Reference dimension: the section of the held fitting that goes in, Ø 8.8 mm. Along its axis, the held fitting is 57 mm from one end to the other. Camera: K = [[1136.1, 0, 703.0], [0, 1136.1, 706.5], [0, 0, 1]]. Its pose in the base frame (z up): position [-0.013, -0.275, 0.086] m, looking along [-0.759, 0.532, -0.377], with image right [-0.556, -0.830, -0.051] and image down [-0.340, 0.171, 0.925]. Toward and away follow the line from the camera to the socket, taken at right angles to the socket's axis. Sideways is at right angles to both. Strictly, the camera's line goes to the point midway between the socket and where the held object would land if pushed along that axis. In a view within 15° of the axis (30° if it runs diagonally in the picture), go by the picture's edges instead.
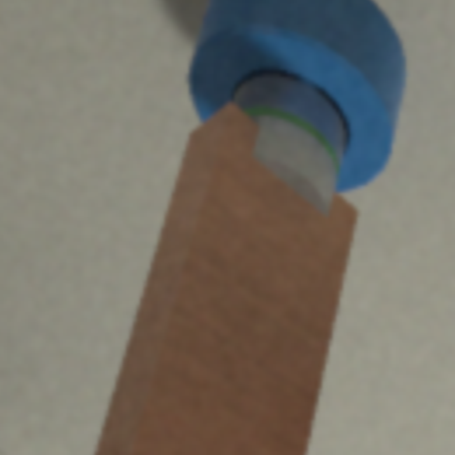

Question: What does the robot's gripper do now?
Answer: It's lined up and straight, so slide it straight in.

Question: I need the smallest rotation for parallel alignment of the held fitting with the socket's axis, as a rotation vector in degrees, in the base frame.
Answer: [0, 0, 0]

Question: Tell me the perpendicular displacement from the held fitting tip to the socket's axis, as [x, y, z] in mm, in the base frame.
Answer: [-0.1, 0.0, 0.0]
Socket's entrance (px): (291, 119)
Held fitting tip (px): (290, 120)
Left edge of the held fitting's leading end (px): (237, 97)
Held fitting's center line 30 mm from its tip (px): (213, 425)
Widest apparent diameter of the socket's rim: 125 px
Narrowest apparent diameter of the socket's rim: 81 px
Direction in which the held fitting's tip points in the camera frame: [0.05, -0.93, 0.38]
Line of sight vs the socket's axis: 45.0°
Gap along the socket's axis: 0 mm
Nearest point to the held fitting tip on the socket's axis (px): (291, 121)
